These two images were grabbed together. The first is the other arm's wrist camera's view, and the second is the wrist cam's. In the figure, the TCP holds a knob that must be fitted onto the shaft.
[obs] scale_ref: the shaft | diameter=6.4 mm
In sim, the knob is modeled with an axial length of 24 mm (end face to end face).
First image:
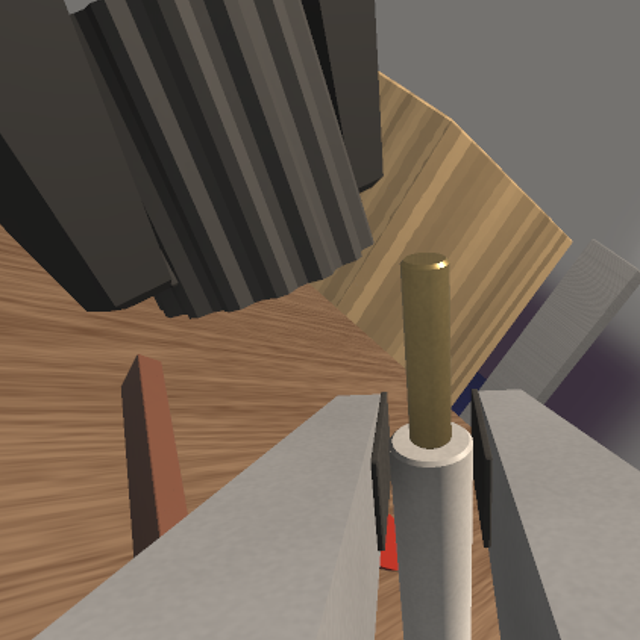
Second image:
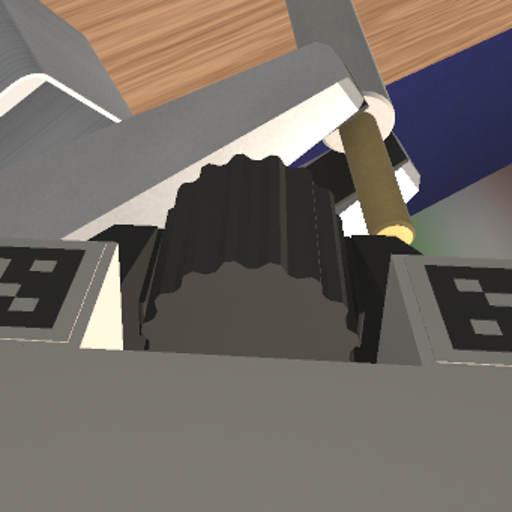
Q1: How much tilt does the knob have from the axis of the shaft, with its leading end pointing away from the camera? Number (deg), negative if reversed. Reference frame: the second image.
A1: 12
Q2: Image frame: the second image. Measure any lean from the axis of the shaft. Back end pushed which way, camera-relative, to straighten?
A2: Away from the camera.
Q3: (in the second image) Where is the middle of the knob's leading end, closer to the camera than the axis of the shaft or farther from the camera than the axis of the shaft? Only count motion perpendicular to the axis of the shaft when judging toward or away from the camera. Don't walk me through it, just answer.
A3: closer
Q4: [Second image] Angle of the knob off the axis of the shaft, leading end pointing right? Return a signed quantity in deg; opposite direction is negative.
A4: 4
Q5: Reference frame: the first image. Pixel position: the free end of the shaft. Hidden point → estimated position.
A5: (424, 258)
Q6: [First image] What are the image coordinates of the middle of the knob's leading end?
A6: (268, 270)
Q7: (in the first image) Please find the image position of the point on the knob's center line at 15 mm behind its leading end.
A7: (207, 119)
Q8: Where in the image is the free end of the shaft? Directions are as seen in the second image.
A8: (393, 239)
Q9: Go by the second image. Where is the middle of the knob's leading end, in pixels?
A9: (253, 231)
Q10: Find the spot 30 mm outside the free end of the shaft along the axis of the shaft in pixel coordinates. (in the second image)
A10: (451, 421)
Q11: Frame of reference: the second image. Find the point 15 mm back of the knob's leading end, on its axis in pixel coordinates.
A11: (250, 299)
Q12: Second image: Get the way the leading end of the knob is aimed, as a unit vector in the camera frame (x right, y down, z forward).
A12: [0.08, -0.53, 0.84]
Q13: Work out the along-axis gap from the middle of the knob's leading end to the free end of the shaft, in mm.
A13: 3.3
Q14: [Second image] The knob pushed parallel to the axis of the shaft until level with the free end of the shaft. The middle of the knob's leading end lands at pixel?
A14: (251, 214)
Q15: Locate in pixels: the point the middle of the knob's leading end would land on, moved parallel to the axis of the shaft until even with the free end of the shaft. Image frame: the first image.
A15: (273, 300)
